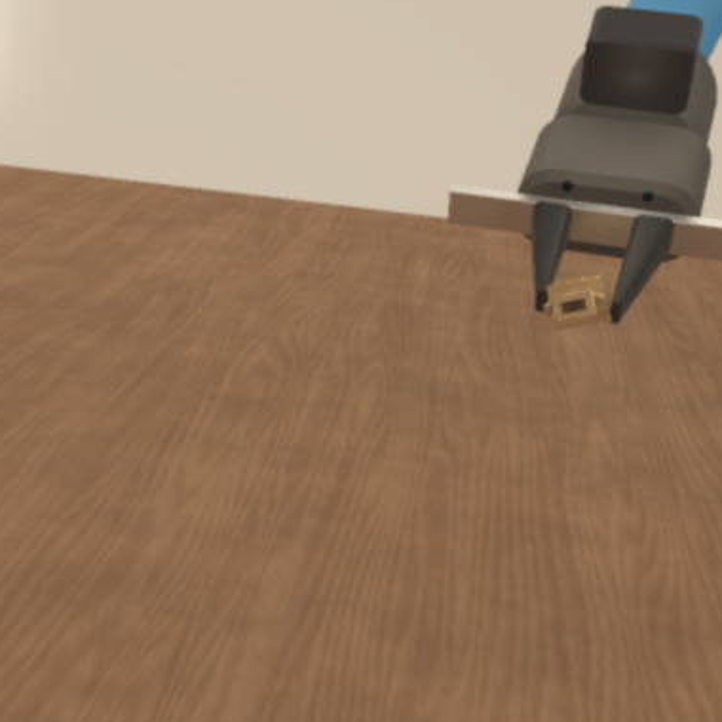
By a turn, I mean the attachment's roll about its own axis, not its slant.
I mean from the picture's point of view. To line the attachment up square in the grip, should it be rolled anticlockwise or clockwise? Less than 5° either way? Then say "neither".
Clockwise
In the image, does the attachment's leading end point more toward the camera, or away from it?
Toward
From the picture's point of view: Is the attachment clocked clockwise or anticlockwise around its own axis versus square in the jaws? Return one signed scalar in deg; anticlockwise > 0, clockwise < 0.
20
